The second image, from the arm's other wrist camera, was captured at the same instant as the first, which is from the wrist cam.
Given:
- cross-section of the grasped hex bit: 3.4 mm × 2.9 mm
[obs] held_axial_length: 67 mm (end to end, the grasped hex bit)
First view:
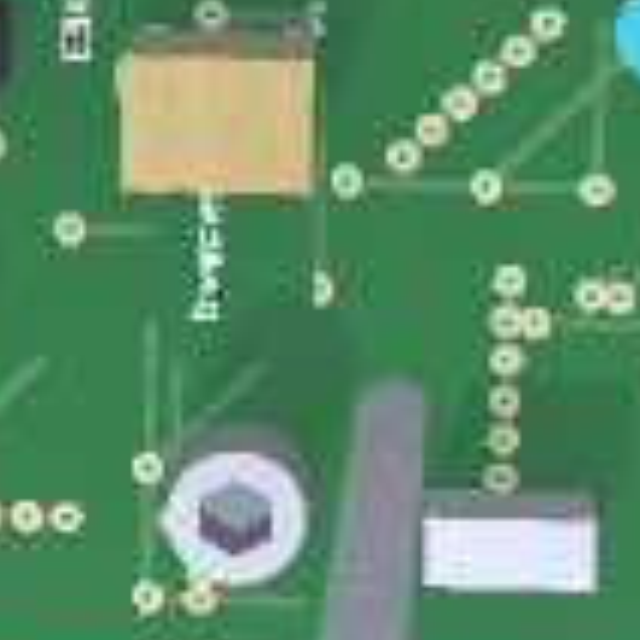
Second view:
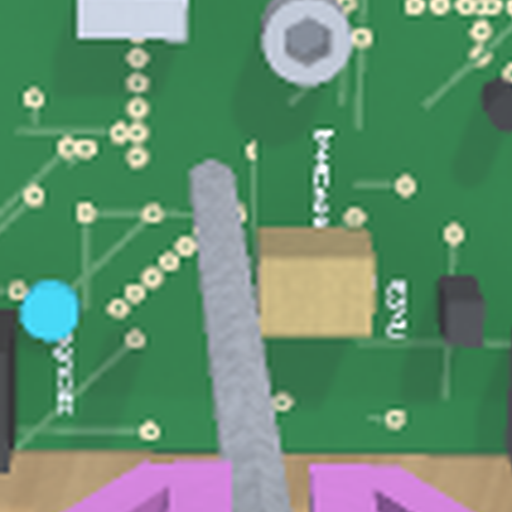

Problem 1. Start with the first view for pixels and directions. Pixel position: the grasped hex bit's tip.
(392,411)
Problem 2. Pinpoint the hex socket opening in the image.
(236,518)
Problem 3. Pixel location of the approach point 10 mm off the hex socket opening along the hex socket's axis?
(227,588)
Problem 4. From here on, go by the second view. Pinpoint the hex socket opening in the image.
(307,41)
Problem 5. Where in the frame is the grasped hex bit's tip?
(211,179)
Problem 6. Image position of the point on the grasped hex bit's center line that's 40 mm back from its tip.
(247,431)
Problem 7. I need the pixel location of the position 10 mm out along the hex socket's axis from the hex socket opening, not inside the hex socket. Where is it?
(315,75)
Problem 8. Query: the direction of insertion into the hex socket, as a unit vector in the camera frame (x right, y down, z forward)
[-0.04, -0.27, 0.96]
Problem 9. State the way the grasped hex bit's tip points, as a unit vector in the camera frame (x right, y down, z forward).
[-0.08, -0.31, 0.95]
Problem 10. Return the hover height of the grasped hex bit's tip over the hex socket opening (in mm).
8.9 mm
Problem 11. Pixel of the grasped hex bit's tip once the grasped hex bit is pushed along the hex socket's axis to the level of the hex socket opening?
(210,144)
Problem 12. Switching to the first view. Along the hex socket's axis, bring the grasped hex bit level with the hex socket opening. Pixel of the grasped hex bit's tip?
(391,358)
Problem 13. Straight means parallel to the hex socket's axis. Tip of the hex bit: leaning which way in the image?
Right
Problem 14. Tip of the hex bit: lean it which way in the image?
Left
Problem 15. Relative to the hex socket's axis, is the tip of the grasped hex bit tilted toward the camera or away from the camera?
away
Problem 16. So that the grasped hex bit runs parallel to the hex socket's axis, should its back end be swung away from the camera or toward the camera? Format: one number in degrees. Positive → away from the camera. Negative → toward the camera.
+2
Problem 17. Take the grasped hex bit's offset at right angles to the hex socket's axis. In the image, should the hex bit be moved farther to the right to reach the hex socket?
No
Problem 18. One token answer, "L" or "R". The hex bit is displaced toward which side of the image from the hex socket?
R
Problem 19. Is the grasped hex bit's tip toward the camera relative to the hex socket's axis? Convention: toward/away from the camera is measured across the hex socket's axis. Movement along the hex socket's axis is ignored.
yes
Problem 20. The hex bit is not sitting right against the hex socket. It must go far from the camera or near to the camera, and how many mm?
Far from the camera, by 8.2 mm.
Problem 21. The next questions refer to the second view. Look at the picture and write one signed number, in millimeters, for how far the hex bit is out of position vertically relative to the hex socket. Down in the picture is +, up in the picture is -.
+7.8 mm
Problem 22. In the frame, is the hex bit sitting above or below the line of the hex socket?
Below
